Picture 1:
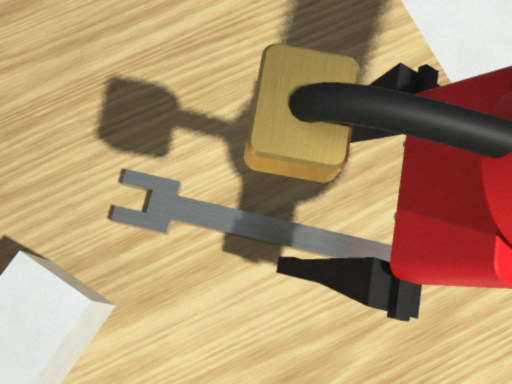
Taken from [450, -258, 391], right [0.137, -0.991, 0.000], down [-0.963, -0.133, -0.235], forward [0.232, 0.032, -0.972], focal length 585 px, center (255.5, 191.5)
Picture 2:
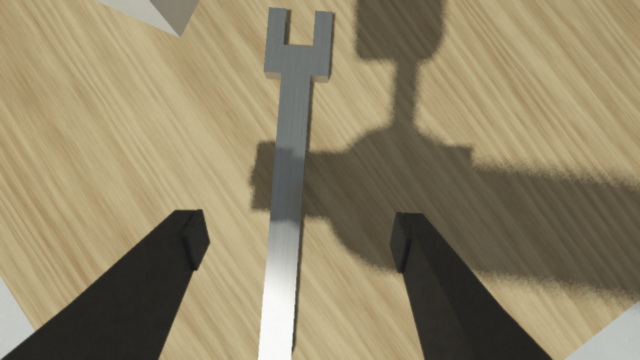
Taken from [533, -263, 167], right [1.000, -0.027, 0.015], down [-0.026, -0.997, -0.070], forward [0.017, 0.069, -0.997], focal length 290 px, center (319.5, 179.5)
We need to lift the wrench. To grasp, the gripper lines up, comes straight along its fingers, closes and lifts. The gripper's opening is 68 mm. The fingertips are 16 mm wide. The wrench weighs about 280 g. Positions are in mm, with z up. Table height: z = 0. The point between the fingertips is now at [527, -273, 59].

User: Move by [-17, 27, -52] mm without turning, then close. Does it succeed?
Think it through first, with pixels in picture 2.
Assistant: Open fingertips: [212, 168] and [335, 170]
Their height above the table: 7 mm
Way in: clear.
The fingers overlap it by 9 mm from their tips.
Width at the pads: 16 mm
Once gripped, the pads press on it head-on.
Weight: about 280 g
Center of mass: [289, 167]
The pads can hold that.
Answer: Yes

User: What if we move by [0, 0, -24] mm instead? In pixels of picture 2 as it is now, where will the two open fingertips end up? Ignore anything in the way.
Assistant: [228, 222] and [379, 224]

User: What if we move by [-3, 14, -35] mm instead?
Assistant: [227, 191] and [365, 193]

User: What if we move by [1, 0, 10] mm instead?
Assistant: [197, 228] and [402, 231]

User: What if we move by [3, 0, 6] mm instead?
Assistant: [210, 227] and [405, 229]
